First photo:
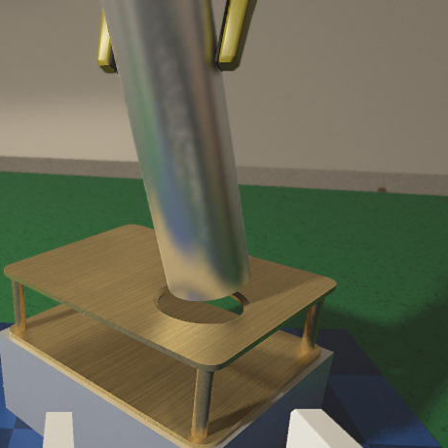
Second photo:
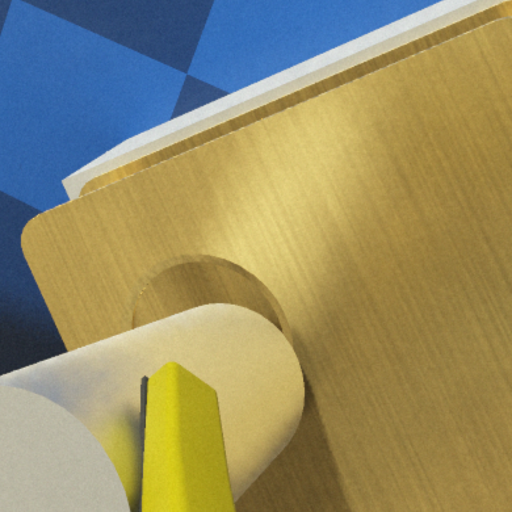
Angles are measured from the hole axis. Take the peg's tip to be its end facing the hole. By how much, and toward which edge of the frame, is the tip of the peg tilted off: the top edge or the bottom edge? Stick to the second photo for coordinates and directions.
15° toward the bottom edge

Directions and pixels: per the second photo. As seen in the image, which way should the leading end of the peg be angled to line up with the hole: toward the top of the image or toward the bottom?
top

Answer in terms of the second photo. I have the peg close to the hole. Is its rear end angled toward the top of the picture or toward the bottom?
Top

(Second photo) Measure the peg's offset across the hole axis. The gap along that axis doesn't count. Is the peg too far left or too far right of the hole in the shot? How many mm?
Right, 5 mm

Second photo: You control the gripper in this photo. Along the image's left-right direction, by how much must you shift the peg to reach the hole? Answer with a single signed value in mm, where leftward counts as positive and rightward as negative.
+5 mm

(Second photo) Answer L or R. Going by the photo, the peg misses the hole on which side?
R

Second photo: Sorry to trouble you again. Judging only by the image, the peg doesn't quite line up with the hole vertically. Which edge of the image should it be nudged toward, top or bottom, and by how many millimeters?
Top, 5 mm

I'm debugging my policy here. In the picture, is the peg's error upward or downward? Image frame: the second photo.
Downward

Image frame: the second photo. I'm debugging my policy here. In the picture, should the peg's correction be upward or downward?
Upward
